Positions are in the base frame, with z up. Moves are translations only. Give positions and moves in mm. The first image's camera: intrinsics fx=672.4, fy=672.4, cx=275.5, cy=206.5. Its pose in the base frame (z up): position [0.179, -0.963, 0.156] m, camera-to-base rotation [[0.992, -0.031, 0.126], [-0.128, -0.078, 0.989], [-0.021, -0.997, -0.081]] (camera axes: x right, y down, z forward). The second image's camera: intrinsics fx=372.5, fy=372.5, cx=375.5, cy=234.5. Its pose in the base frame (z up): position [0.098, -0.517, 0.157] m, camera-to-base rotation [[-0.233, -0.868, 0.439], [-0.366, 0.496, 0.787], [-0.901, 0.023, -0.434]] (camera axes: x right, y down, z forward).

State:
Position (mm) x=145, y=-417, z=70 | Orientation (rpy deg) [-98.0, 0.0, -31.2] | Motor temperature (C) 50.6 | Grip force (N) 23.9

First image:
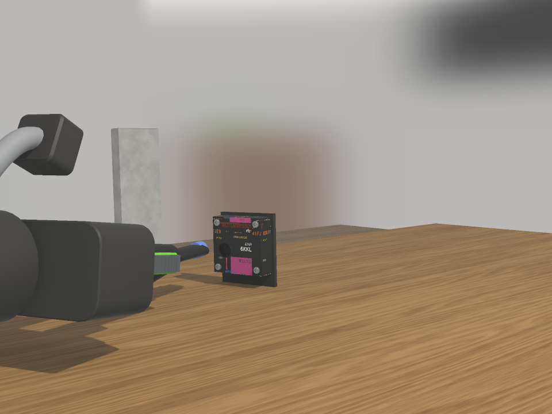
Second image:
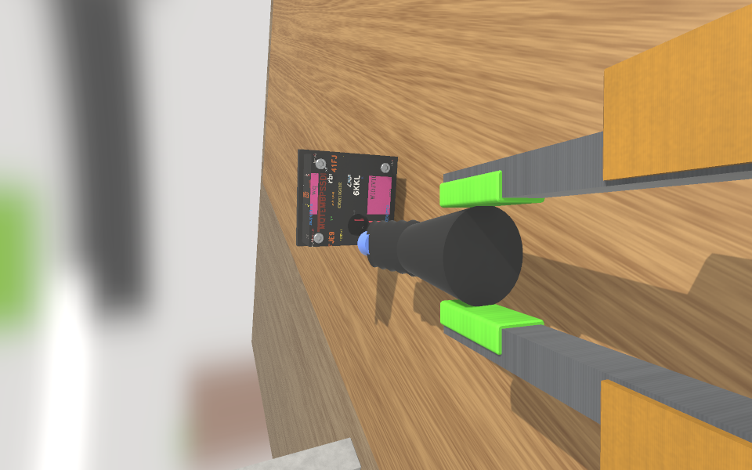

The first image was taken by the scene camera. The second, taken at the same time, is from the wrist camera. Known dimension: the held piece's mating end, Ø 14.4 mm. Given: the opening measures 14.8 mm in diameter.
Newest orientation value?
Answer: [-98.0, 0.0, -31.2]
